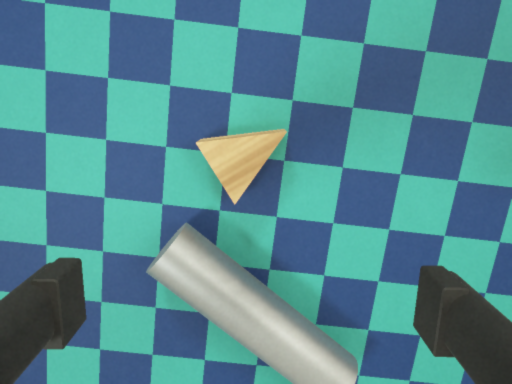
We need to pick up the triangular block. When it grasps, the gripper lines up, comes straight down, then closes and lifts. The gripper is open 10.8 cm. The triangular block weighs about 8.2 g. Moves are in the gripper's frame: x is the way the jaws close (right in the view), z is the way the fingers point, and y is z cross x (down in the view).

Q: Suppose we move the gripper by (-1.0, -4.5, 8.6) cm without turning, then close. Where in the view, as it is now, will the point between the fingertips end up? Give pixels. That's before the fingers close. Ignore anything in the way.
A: (234, 131)

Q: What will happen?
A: It's held firmly, and lifts cleanly.

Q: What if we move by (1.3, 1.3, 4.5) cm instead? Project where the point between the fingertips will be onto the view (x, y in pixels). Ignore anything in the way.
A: (280, 272)

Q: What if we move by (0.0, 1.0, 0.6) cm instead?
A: (250, 312)
